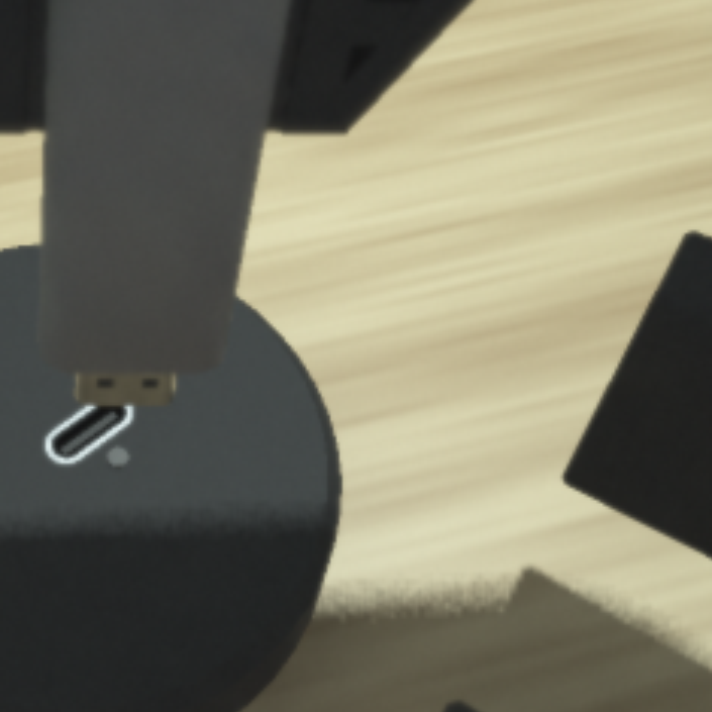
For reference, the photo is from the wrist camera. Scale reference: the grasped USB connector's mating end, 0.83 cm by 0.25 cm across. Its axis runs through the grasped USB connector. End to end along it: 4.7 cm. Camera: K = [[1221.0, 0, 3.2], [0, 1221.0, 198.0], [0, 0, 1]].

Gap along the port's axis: 0.0172 m
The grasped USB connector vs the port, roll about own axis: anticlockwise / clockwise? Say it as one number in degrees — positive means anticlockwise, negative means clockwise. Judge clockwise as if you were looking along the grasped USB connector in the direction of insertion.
-37
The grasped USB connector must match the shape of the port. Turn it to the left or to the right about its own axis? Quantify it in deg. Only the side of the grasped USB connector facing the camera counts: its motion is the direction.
37 degrees right
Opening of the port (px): (89, 428)
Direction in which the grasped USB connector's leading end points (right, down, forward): [0.00, 0.74, 0.67]
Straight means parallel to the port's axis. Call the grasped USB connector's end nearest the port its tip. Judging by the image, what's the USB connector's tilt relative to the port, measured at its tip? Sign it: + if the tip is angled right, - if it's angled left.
-3°
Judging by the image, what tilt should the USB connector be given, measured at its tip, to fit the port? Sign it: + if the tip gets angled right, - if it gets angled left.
3°
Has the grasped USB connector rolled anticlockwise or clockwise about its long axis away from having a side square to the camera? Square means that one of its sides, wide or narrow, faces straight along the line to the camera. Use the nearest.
Anticlockwise
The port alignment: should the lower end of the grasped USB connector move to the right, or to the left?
Left
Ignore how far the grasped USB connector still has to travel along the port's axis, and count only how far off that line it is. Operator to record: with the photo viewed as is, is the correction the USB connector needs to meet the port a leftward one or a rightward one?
Leftward
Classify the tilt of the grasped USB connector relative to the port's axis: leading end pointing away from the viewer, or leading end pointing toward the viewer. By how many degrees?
6 degrees toward
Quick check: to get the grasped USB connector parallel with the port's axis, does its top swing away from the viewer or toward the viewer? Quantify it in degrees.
6 degrees toward
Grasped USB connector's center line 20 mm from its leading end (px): (142, 222)
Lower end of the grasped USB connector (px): (124, 396)
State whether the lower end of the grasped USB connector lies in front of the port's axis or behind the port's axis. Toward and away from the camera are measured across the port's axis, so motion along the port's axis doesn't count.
In front
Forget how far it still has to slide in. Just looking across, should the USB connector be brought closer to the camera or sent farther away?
farther away
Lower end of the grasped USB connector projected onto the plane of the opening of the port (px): (121, 497)
